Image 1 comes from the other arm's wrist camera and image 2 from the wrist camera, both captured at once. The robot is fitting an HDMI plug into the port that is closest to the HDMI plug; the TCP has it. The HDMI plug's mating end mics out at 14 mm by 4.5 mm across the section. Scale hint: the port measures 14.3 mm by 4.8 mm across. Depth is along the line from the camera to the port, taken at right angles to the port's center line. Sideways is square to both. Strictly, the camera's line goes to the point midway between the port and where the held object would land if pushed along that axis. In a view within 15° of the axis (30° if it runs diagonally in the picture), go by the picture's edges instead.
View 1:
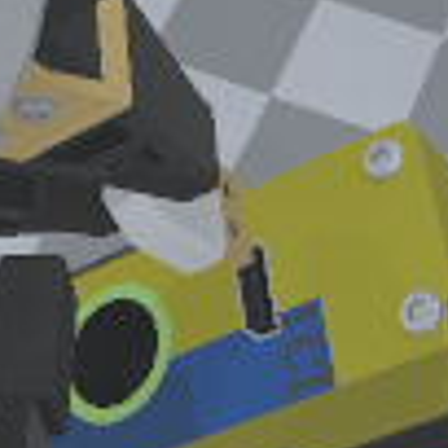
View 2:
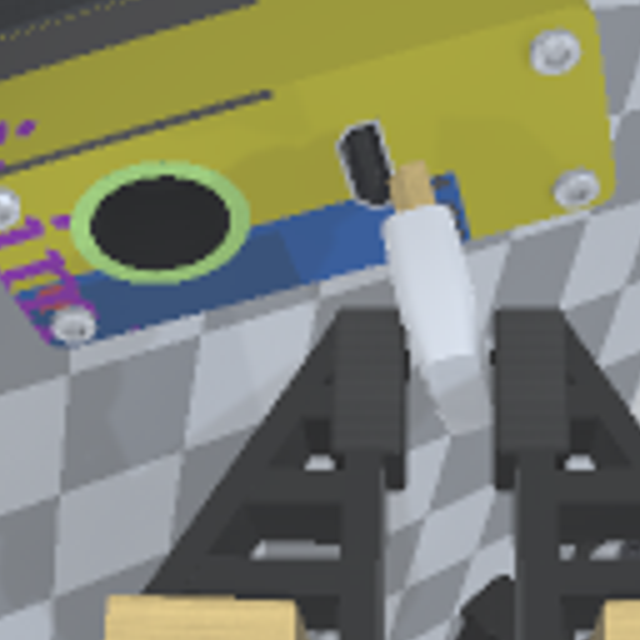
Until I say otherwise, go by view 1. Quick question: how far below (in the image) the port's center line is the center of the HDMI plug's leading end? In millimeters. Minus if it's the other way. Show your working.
Tip at (233, 225), port at (255, 291)
Gap along the axis ≈ 11.8 mm
Pushed straight in, it lands at (277, 252)
Its miss has a component of 45.3 px toward the top of the picture
Scale that way ≈ 6.8 px/mm
Offset = 45.3 / 6.8 = 6.7 mm
Answer: -6.7
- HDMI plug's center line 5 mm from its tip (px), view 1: (213, 213)
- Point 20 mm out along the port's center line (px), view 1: (176, 247)
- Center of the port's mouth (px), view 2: (367, 167)
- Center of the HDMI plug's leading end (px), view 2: (415, 203)
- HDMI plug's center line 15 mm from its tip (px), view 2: (440, 307)
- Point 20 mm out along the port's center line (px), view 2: (396, 295)
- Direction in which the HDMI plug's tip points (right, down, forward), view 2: [-0.19, -0.75, 0.63]
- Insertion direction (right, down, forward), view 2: [-0.20, -0.75, 0.63]
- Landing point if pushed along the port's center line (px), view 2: (397, 131)
